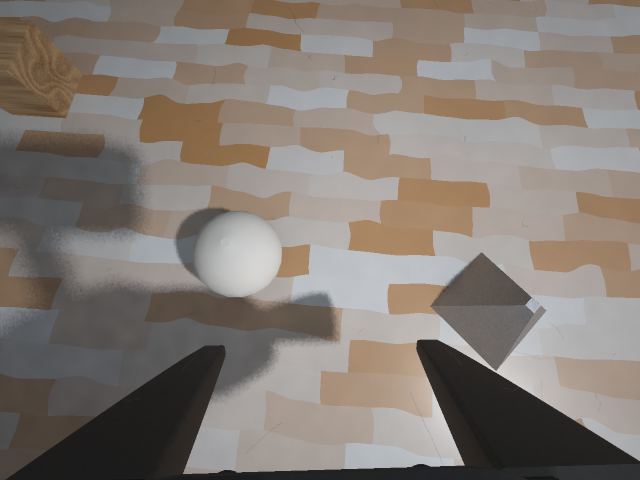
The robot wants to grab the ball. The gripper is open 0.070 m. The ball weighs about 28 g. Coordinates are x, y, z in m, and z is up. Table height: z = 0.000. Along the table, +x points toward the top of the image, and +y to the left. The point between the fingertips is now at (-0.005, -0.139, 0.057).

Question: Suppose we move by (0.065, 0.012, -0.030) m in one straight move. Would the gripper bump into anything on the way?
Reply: Yes.

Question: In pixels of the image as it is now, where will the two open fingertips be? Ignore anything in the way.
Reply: (232, 212) and (364, 209)

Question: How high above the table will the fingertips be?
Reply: 0.027 m

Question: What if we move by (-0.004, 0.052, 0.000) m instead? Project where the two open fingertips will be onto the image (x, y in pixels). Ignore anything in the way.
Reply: (79, 362) and (273, 356)

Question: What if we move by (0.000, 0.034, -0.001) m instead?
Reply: (132, 349) and (322, 344)

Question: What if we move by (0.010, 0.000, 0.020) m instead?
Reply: (207, 323) and (434, 317)

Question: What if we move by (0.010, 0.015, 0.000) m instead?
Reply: (187, 320) and (373, 315)

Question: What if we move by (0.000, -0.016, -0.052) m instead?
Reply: (285, 340) and (414, 336)

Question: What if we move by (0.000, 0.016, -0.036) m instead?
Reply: (216, 343) and (359, 339)
